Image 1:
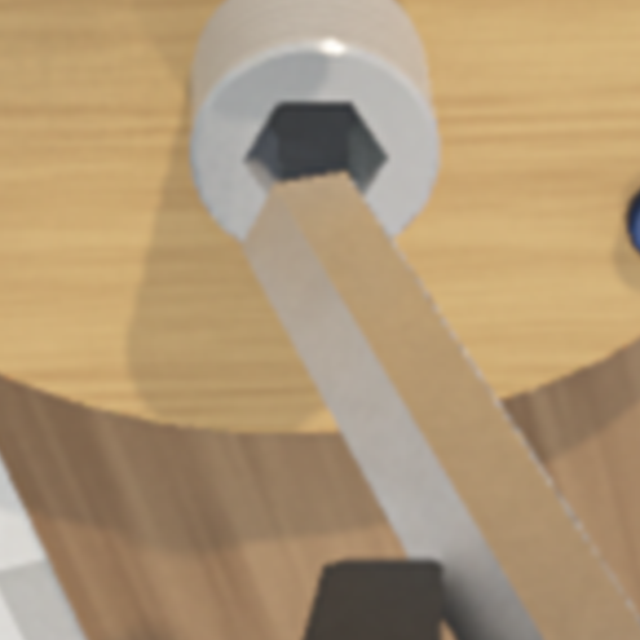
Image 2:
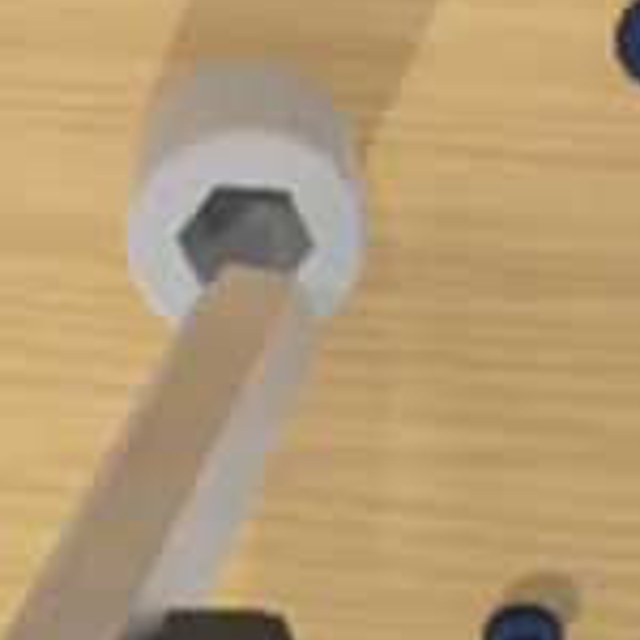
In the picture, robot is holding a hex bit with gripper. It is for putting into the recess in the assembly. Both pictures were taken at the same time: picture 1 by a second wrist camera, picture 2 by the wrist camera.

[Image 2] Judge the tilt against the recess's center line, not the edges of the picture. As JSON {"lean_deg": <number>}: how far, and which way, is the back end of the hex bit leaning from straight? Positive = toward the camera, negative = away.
{"lean_deg": 2}
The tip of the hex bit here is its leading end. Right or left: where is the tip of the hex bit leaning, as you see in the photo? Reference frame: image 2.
right
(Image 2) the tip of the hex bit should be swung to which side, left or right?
left
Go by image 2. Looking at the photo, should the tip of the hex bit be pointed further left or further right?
It should be pointed further left.
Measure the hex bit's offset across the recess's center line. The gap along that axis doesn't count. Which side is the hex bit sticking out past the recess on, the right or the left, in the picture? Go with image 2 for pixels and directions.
right
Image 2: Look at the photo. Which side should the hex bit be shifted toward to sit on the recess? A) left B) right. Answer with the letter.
A
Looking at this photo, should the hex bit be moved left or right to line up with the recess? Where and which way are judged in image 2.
It should be moved left.
